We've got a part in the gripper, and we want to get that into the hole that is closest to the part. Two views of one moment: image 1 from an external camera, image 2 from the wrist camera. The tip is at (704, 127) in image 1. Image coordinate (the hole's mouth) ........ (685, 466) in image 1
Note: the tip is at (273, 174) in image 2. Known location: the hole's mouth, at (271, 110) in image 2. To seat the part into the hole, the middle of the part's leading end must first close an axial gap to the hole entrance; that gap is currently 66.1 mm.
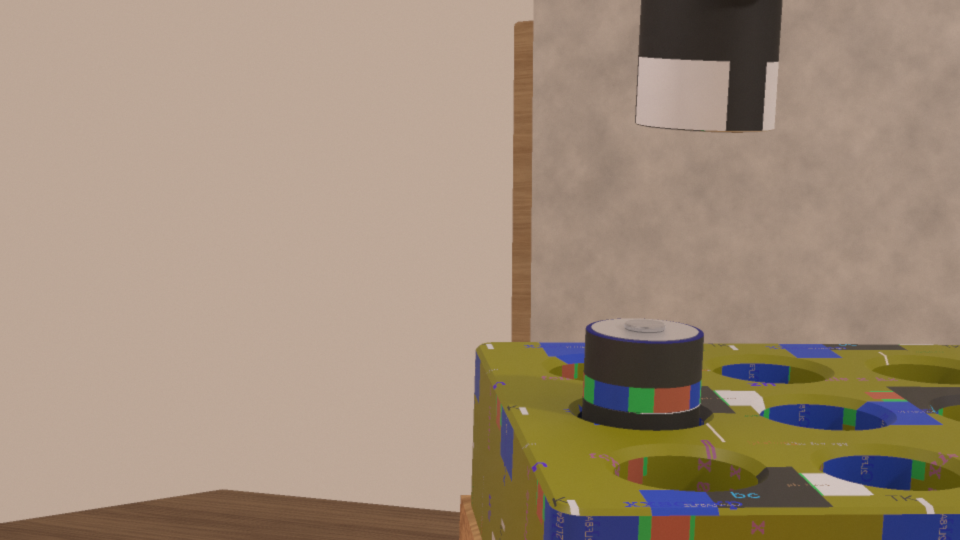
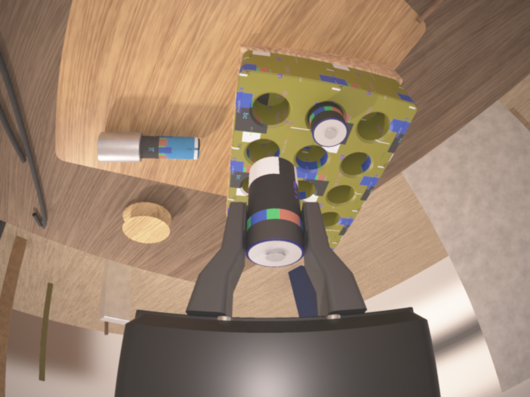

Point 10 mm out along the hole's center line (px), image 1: (688, 416)
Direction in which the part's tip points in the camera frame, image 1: [-0.03, 0.99, 0.17]
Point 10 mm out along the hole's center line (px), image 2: (271, 118)
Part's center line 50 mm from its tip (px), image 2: (275, 254)
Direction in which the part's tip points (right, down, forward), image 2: [0.00, -0.76, 0.65]
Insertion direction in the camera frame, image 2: [0.00, -0.76, 0.65]
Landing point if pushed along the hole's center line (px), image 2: (271, 110)
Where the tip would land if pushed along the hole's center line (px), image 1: (685, 466)
